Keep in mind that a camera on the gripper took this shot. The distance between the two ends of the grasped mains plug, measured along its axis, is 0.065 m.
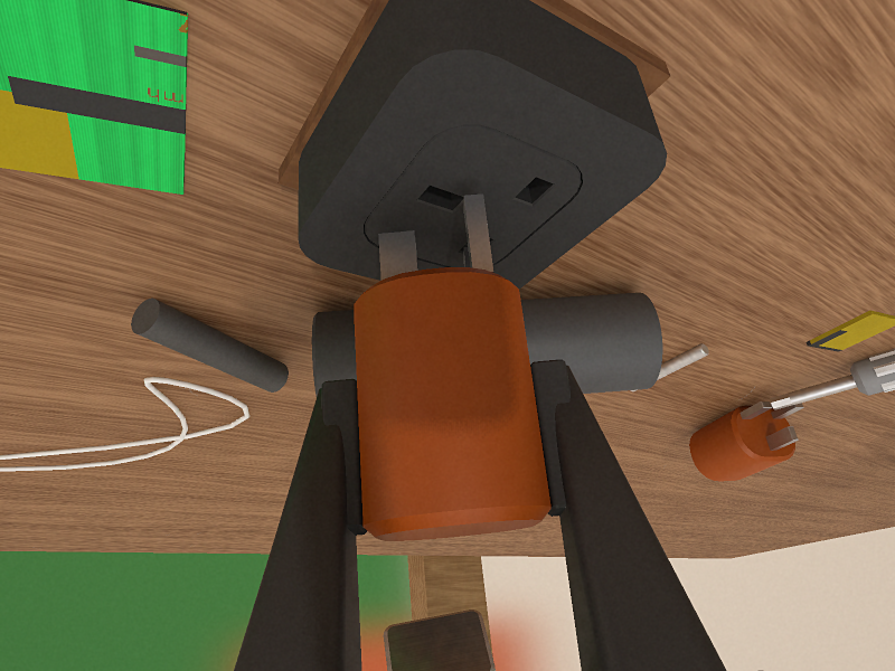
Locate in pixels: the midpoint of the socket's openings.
[470, 209]
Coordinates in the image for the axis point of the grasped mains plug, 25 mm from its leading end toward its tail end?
[440, 335]
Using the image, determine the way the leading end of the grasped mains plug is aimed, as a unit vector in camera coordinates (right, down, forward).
[-0.09, -0.93, 0.35]
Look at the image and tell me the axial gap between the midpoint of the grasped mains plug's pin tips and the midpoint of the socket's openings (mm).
2.7
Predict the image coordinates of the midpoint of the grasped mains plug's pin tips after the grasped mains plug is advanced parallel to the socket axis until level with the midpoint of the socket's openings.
[429, 222]
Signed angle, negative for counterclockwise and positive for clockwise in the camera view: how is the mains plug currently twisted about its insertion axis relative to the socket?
-35°
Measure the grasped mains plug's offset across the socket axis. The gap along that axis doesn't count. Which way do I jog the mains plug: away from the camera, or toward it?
toward
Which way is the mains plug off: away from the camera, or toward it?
away
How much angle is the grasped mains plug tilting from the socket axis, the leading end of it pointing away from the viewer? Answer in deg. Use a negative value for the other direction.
-7
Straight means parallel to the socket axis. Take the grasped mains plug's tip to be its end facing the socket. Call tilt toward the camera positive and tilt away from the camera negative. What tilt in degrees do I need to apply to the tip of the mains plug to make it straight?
-7°
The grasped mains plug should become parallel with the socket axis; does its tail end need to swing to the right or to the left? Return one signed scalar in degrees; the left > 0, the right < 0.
-1
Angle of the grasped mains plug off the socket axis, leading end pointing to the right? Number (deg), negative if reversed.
+1
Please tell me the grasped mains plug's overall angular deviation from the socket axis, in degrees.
7
